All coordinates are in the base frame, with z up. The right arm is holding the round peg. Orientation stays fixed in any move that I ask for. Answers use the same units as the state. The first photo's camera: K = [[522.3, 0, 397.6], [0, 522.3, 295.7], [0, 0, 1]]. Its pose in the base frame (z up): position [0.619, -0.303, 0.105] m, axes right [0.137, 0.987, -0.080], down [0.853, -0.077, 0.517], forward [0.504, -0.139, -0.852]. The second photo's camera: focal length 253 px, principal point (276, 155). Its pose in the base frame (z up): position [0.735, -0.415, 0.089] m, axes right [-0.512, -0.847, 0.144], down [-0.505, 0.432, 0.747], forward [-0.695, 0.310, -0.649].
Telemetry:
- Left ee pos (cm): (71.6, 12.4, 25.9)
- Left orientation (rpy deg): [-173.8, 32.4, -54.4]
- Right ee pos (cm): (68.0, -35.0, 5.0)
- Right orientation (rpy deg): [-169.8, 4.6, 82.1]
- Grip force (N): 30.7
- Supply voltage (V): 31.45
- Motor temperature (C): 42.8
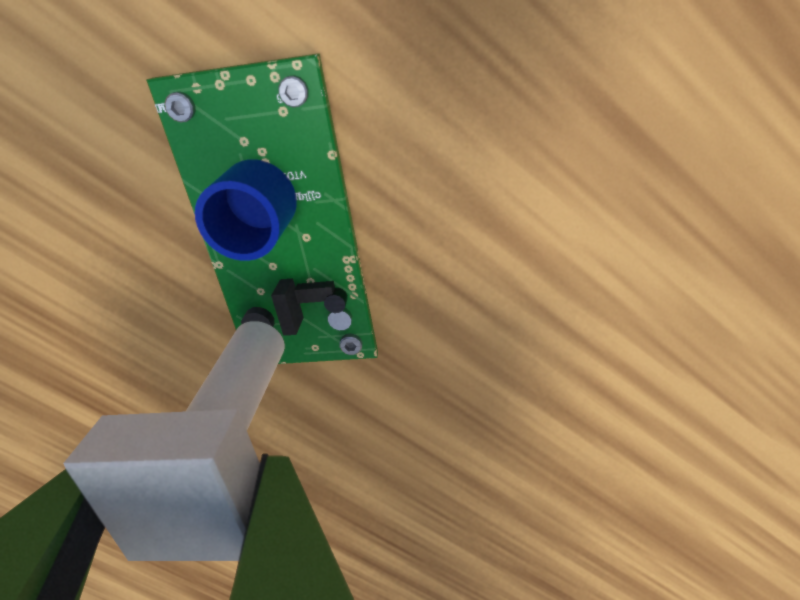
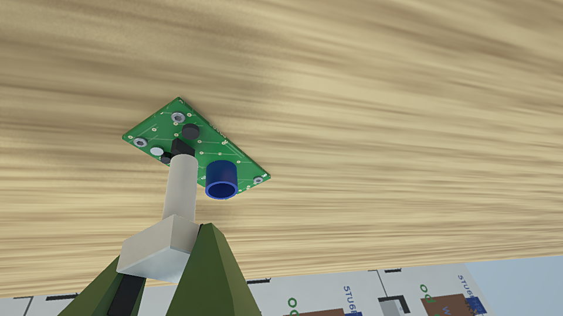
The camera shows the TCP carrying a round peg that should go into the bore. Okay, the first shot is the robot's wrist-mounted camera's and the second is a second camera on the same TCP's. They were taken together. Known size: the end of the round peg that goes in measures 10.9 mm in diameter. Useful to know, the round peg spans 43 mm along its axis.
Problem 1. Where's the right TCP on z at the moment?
5.0 cm
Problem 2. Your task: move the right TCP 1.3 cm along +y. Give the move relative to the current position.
(0.0, 1.3, 0.0)
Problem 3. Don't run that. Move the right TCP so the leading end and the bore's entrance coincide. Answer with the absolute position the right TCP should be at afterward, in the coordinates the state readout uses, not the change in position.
(65.3, -34.7, 5.0)
